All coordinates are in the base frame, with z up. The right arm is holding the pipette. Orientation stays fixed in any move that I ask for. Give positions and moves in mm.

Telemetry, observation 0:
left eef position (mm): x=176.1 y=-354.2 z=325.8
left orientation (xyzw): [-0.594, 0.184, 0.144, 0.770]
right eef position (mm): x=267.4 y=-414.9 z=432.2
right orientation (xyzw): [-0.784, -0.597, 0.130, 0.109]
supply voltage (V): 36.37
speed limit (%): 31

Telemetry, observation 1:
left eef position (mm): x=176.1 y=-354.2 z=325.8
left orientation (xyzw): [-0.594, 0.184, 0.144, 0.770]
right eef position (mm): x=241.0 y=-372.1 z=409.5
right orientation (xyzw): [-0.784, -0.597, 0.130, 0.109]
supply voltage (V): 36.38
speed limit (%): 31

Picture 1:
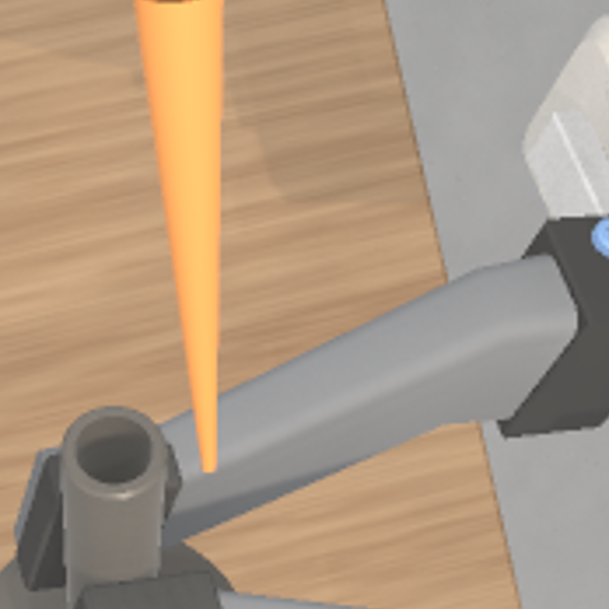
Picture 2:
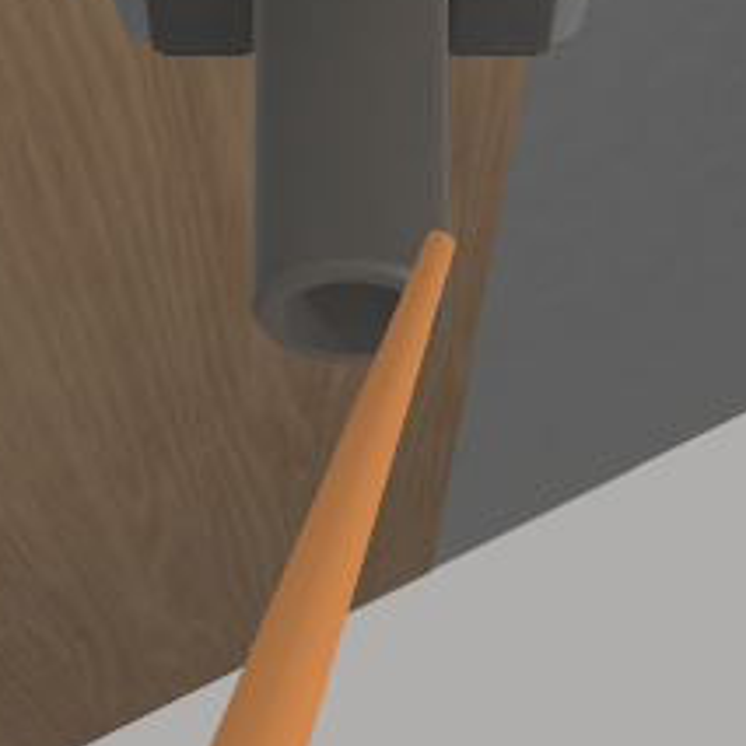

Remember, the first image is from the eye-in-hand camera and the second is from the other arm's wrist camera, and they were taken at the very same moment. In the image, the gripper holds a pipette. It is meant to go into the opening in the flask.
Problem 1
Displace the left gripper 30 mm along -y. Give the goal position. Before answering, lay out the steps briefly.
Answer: Now at x=176.1 y=-354.2 z=325.8
Move by x=0.0 y=-30.0 z=0.0
x: 176.1 + 0.0 = 176.1
y: -354.2 - 30.0 = -384.2
z: 325.8 + 0.0 = 325.8
So: x=176.1 y=-384.2 z=325.8
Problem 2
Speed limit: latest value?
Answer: 31%
